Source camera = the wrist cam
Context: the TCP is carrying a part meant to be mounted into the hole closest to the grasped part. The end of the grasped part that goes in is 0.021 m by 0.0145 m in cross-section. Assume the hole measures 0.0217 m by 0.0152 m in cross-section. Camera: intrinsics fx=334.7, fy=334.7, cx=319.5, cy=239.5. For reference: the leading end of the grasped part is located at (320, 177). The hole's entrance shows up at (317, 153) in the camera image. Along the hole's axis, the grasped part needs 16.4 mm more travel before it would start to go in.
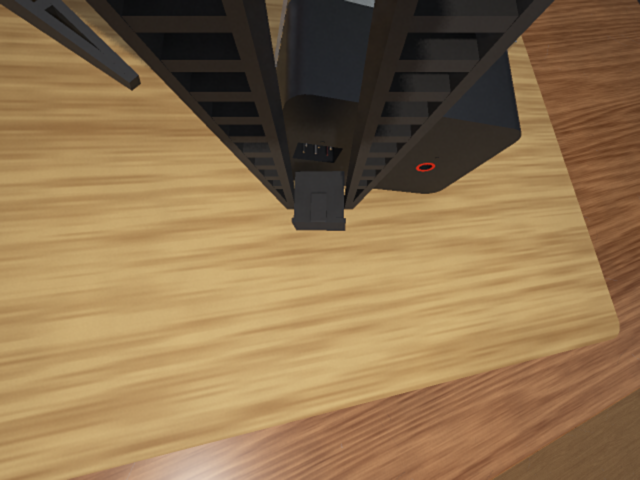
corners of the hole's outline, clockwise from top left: (297, 142), (343, 148), (334, 163), (292, 158)
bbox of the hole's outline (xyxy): [292, 142, 343, 163]
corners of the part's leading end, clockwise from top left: (295, 171), (344, 170), (344, 183), (299, 183)
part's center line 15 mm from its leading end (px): (320, 209)
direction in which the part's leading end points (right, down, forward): [0.02, -0.98, 0.20]
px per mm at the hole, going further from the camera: 1.0
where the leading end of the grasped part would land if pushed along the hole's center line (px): (320, 144)
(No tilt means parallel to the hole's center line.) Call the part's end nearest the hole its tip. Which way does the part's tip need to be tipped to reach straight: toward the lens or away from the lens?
Away from the lens, by 3°.
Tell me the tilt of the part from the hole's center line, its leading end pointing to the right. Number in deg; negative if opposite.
1
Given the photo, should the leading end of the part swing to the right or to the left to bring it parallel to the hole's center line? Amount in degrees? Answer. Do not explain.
left, 1°
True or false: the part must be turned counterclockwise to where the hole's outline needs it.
False
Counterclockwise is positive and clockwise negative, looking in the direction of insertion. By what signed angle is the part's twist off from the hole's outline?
+18°
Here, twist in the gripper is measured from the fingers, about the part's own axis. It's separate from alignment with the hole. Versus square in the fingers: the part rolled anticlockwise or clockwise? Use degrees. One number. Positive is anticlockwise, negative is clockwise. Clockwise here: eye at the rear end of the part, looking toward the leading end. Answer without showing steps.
4
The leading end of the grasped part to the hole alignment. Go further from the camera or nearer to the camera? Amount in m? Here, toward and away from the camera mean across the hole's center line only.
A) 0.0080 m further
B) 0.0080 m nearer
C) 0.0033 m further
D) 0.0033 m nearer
A
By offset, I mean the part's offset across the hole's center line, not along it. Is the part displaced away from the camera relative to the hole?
No
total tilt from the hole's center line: 3°
